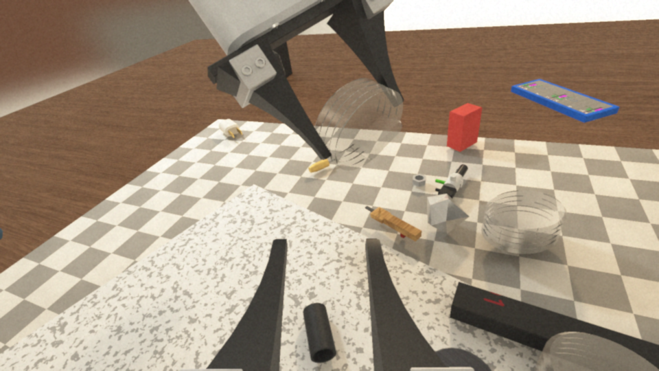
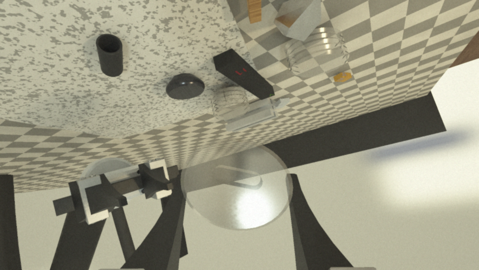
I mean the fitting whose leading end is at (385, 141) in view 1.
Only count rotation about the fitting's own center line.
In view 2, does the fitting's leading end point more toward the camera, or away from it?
Away
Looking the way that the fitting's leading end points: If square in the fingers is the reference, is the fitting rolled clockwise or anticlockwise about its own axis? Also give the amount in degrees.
Clockwise, 12°
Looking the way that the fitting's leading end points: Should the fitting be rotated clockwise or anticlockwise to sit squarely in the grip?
Anticlockwise
